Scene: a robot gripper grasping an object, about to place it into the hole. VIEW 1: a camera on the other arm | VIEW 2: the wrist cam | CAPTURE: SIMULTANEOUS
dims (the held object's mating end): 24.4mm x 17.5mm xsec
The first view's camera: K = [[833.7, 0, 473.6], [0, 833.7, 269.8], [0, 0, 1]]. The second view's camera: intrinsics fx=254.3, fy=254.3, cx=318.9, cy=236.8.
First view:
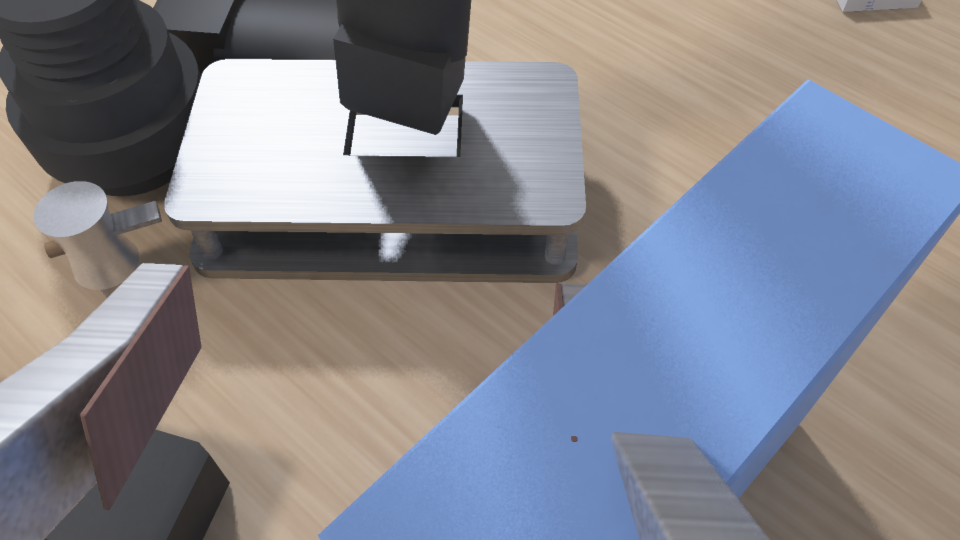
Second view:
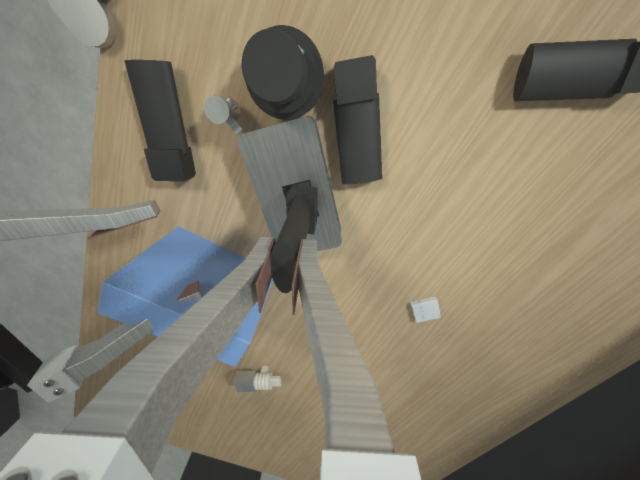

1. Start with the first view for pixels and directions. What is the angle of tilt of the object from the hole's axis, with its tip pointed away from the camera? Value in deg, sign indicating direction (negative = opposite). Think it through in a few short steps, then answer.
If it were straight, the object would be seen about 46° from end-on
It's seen about 43° from end-on
Its rear end leans 46 - 43 = 3° toward the camera, so its tip points away from the camera
So: 3
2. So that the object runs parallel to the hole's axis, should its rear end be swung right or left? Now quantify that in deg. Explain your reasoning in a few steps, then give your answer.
Tip at [402, 98]
20 mm back along its center line: [402, 34]
If it were straight, that would be at [395, 31]
The difference has a component of 6.5 px right
At about 4.64 px/mm, that's 6.5 / 4.64 = 1.4 mm
Its rear end leans asin(1.4 / 20) = 4° that way, so its tip points left
So: 4 deg left
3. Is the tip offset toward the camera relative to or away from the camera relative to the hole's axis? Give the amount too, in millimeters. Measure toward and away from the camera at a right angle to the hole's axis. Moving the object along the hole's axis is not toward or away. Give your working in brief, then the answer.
The first view: tip at [402, 98], hole at [404, 124]
The second view: tip at [305, 202], hole at [300, 201]
Let g be the gap along the axis, d the offset away from the first view's camera, and s the offset to the right in the first view
s ≈ 0.3 mm
In the first view it looks 5.9 mm out along the axis: 0.7 g + 0.71 d = 5.9
In the second view it looks -0.8 mm out along the axis: 0.34 g - 0.65 d + 0.68 s = -0.8
Solving: g = 4.5 mm, d = 3.9 mm
So: 3.9 mm away
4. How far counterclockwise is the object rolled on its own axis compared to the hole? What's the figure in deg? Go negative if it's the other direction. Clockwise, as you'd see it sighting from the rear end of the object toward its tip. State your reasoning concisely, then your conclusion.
Across its tip, its midline runs from [359, 86] to [446, 111]
Matched to the hole, that would run from [356, 95] to [448, 101]
So it's rolled about 16° clockwise
So: -16
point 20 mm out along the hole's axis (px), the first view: [397, 59]
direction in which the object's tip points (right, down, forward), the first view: [-0.07, 0.52, 0.85]
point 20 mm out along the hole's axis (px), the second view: [297, 211]
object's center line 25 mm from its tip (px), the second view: [299, 218]
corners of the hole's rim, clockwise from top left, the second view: [283, 187], [308, 181], [317, 215], [293, 220]
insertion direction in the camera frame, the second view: [0.05, -0.45, 0.89]
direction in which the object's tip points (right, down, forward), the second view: [0.08, -0.52, 0.85]
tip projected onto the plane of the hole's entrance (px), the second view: [306, 200]
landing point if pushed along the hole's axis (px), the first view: [404, 112]
